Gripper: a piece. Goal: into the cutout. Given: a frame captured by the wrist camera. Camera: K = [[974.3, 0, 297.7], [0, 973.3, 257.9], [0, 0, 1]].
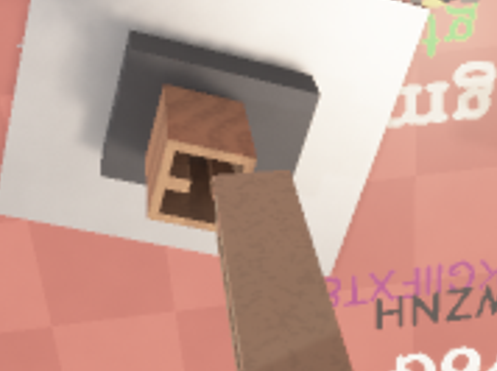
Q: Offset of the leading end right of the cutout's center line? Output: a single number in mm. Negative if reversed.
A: 14.0
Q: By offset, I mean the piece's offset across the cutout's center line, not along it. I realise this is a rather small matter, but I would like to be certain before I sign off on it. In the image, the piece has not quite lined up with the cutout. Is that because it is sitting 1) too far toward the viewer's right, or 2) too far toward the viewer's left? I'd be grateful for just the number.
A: 1
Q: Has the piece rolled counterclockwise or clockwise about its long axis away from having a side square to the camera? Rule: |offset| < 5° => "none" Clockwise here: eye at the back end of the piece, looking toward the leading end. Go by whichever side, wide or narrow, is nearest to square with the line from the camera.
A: Clockwise
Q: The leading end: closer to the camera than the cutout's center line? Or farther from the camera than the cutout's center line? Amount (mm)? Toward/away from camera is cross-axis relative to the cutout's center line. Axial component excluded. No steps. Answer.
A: 14.7 mm closer
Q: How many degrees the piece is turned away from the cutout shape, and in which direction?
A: 18° counterclockwise
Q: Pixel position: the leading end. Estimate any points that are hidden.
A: [252, 206]
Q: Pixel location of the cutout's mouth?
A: [201, 189]
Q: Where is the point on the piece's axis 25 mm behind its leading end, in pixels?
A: [263, 254]
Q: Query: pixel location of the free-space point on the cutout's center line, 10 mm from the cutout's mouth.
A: [203, 204]
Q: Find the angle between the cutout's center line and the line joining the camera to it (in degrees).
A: 28
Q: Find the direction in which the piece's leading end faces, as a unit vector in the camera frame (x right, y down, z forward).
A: [-0.15, -0.52, 0.84]
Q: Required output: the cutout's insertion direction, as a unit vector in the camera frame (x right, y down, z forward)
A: [-0.14, -0.52, 0.84]
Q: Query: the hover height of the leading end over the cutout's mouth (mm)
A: 42.7
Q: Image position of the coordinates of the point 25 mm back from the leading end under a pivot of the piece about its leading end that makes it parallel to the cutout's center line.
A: [263, 254]
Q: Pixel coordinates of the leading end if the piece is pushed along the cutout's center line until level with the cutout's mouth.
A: [238, 140]
